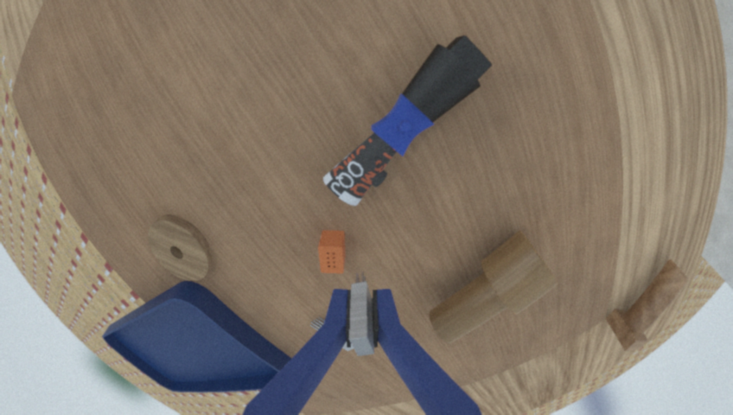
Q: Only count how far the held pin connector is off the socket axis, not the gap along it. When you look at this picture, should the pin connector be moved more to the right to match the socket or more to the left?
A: left
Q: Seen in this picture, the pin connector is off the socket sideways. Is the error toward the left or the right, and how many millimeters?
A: Toward the right, 14 mm
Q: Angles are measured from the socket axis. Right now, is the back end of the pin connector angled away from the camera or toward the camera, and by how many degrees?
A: Toward the camera, 2 degrees
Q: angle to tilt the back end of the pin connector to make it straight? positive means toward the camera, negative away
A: -2°
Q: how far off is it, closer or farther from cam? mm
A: farther, 3 mm
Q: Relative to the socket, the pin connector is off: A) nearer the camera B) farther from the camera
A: B
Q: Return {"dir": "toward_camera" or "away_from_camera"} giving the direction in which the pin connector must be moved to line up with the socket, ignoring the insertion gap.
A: {"dir": "toward_camera"}
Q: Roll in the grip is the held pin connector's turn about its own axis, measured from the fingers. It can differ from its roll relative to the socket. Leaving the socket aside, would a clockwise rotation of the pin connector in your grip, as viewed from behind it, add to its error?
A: No
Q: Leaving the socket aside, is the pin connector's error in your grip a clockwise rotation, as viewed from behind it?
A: No
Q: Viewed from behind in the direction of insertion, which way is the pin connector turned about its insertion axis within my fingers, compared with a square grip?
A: Anticlockwise
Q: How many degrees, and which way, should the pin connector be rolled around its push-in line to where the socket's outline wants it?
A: 15° clockwise.
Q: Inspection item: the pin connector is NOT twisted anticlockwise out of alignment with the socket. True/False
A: False
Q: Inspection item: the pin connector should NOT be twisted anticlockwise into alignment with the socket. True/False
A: True
